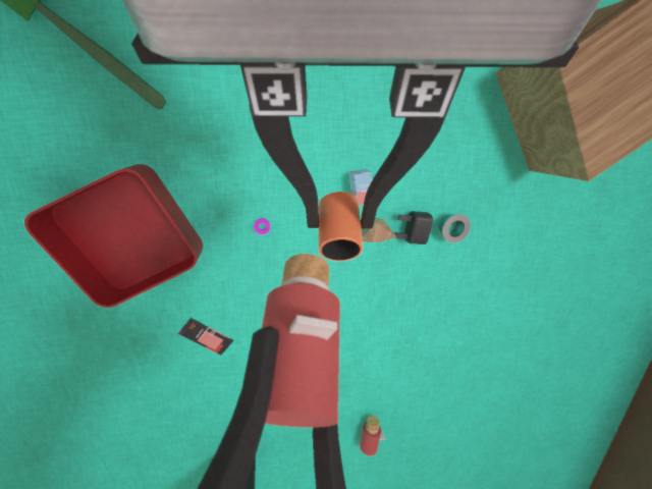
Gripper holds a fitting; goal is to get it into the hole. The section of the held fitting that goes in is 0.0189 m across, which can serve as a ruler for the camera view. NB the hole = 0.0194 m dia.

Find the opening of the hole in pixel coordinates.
(340, 250)
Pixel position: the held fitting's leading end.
(307, 266)
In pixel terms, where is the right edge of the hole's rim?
(360, 250)
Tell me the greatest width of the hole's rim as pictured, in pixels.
39 px
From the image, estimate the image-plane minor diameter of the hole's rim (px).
21 px
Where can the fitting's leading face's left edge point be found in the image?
(285, 265)
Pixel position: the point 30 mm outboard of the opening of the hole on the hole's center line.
(343, 308)
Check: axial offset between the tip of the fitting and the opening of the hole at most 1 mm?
No
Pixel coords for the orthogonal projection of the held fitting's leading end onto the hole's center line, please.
(342, 282)
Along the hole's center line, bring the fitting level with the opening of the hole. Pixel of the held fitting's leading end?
(307, 232)
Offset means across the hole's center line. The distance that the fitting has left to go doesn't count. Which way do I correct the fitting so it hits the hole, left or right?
right
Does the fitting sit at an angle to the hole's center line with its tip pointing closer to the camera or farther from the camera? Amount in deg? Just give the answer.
Farther, 5°
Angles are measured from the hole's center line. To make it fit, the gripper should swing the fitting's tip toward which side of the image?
Left
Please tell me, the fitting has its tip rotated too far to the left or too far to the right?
Too far to the right.
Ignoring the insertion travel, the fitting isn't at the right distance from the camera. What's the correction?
Move it farther from the camera.
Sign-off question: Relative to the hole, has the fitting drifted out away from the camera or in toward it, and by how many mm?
In toward the camera, 15.7 mm
